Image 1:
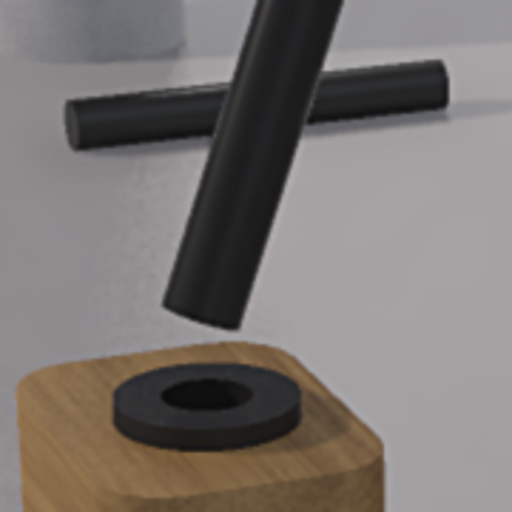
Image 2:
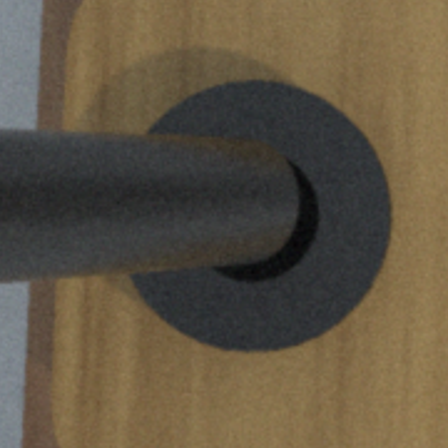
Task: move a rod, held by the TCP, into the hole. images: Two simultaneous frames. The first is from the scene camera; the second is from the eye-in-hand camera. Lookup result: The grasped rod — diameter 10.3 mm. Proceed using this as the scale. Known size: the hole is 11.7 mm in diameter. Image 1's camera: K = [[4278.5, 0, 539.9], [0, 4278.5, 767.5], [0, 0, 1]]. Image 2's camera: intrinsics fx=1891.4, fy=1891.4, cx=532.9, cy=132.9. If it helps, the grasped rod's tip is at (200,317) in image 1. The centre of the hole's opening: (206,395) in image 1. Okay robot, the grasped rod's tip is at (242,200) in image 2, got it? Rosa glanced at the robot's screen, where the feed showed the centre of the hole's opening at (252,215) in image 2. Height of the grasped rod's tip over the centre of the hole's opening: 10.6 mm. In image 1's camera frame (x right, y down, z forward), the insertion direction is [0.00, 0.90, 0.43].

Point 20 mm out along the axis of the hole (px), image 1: (201,243)
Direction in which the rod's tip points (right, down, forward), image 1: [-0.32, 0.92, 0.21]
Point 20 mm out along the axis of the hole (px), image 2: (214,203)
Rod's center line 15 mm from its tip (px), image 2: (138,203)
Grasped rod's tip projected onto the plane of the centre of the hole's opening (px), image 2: (261,207)
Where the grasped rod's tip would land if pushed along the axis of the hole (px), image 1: (203,397)
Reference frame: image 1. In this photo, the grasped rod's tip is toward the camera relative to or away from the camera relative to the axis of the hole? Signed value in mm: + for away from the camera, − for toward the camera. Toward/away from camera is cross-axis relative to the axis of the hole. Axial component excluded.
-0.9
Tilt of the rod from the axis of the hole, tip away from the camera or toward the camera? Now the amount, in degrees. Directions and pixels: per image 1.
Toward, 11.1 deg
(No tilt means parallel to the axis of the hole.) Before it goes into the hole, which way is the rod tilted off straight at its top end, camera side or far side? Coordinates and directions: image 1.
Far side
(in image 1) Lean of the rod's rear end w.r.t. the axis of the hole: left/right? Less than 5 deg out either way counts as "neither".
Right
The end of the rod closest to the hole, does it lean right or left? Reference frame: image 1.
It leans left.
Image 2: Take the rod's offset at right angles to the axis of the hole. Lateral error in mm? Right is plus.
0.7 mm
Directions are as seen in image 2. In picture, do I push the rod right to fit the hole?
No
